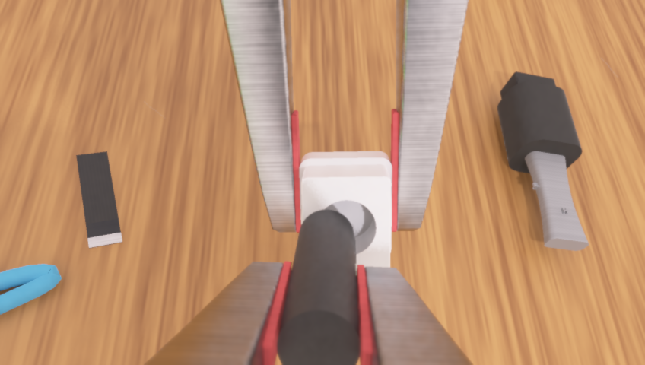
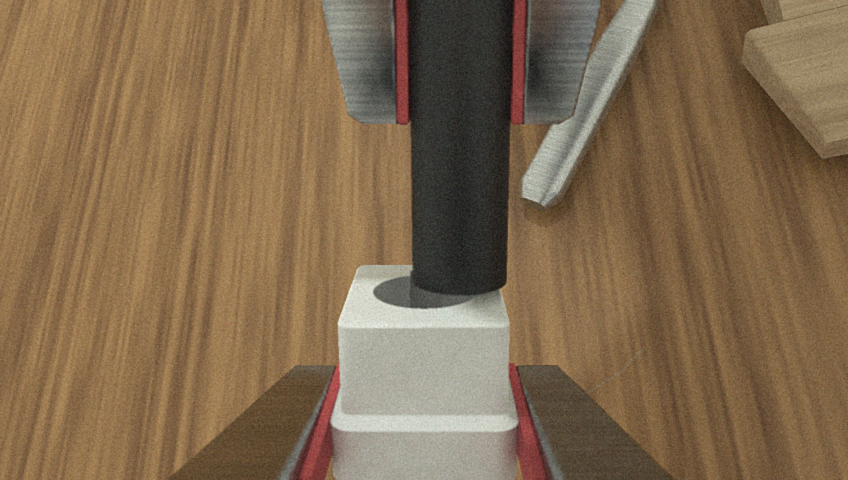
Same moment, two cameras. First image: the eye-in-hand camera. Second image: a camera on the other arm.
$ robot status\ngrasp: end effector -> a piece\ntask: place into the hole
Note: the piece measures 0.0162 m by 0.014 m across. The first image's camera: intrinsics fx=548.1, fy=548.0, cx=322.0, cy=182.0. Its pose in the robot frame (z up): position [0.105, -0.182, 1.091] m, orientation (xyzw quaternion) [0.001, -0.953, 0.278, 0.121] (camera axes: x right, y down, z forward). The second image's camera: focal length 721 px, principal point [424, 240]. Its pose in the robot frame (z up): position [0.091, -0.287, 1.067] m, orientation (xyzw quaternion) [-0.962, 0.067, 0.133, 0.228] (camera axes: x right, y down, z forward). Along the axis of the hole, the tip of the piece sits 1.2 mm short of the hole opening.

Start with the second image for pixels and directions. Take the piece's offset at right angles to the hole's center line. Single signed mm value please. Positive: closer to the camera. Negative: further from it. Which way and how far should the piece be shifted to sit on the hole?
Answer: 1.4
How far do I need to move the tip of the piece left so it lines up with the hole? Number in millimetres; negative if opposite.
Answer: 5.1
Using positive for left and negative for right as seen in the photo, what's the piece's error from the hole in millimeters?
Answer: -5.1 mm
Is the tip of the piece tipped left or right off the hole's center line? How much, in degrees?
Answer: 0.0 degrees
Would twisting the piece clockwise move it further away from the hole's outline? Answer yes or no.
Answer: Yes
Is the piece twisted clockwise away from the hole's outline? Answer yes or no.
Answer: Yes
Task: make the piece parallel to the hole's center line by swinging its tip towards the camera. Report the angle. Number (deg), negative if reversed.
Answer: 0.0
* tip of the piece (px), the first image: [326, 235]
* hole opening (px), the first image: [346, 228]
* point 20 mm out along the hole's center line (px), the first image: [347, 260]
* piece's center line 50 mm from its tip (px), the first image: [318, 345]
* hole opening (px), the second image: [424, 290]
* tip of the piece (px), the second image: [459, 279]
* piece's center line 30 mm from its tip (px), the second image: [460, 71]
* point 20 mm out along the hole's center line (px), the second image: [423, 154]
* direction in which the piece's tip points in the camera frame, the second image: [0.01, 0.97, 0.26]
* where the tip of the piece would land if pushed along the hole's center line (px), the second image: [459, 287]
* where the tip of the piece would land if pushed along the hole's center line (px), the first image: [326, 233]
